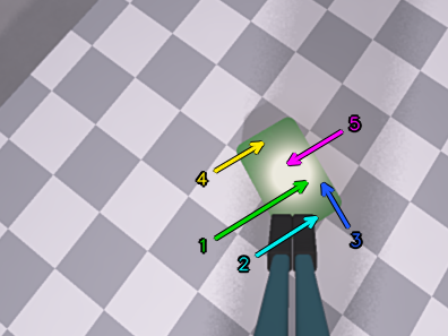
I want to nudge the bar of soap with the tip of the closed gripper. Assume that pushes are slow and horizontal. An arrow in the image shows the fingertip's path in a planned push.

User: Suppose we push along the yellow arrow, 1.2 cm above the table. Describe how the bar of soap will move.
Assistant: It slides, and turns clockwise by about 25° (seen from above).

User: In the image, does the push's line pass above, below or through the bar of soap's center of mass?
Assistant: Above it

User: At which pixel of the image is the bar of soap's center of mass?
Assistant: (288, 175)

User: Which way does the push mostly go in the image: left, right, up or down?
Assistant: right
